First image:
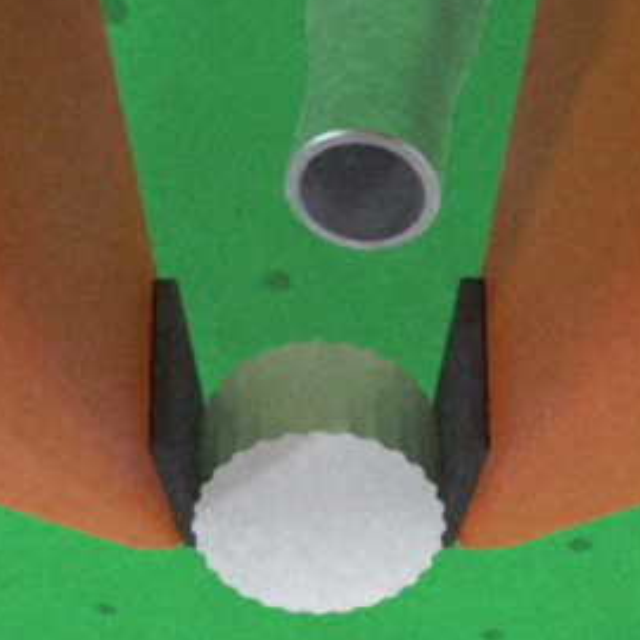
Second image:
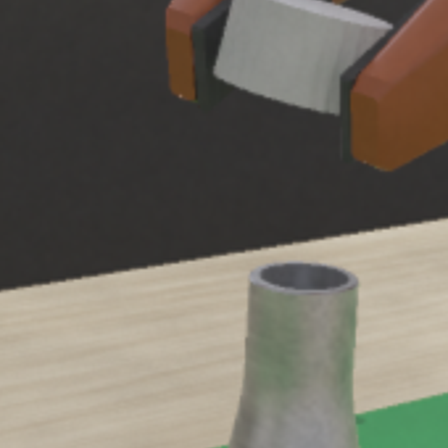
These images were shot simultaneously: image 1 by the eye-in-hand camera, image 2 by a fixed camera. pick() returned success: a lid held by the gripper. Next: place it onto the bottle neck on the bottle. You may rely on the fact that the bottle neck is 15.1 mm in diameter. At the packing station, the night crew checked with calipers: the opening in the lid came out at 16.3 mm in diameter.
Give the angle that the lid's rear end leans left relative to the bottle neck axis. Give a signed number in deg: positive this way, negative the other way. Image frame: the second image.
-12

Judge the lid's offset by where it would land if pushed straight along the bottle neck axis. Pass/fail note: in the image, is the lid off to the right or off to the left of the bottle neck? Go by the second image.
Off to the left

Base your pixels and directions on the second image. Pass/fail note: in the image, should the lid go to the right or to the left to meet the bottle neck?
To the right

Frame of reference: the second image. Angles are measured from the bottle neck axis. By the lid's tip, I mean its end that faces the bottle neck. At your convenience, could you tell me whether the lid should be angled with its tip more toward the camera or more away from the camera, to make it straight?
Away

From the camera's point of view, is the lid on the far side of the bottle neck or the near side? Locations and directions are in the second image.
The near side

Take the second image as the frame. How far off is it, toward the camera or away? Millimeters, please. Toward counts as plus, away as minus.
+4.2 mm
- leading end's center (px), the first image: (318, 435)
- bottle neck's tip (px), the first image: (361, 193)
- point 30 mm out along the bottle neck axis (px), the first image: (317, 430)
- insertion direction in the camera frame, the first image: [0.15, -0.80, 0.58]
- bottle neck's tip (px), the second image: (304, 276)
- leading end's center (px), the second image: (292, 93)
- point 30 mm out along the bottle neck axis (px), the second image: (316, 60)
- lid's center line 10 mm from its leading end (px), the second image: (312, 19)
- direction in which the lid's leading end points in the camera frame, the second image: [-0.27, 0.95, 0.15]
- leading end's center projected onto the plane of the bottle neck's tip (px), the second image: (281, 284)
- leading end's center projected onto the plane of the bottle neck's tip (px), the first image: (356, 233)
